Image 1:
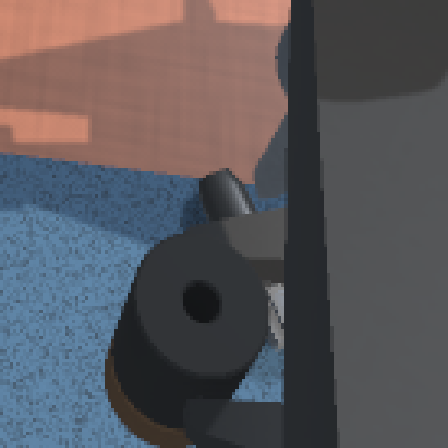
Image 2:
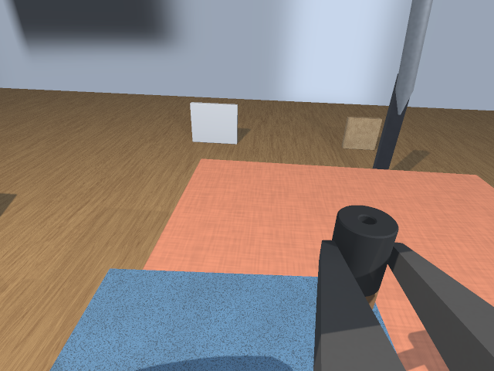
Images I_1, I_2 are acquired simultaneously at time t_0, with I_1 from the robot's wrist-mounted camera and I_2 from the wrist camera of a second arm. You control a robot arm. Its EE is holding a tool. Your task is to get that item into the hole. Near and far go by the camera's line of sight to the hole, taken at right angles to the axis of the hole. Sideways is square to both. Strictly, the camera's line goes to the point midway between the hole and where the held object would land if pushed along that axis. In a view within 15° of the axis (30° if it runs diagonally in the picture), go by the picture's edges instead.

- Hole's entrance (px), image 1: [201, 302]
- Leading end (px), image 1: [260, 196]
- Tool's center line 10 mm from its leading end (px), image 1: [282, 161]
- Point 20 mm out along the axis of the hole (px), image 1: [232, 237]
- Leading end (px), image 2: [399, 114]
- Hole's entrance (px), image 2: [367, 219]
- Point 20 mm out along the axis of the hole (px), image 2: [384, 152]
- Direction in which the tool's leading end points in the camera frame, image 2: [0.04, 0.89, 0.46]
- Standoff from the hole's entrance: 29.7 mm
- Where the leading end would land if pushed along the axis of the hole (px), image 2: [370, 221]
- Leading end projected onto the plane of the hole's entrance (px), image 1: [209, 297]
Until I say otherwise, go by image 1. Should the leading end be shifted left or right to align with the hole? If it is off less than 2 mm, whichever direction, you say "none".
none
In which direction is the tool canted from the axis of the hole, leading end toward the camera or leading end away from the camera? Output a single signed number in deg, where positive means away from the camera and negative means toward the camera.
3
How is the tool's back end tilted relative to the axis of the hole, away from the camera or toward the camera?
Toward
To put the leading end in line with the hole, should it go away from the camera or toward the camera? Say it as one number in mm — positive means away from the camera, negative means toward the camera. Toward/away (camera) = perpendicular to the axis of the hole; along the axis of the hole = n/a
-1.0
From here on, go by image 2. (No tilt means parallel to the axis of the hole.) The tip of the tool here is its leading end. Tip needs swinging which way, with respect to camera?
Toward the camera.
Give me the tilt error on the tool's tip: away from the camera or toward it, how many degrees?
Away from the camera, 2°
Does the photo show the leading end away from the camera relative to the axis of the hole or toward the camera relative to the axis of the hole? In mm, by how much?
Toward, 0.7 mm
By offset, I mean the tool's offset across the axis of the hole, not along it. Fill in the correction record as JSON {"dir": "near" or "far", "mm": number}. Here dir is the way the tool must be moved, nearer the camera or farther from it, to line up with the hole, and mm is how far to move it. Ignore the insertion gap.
{"dir": "far", "mm": 0.7}
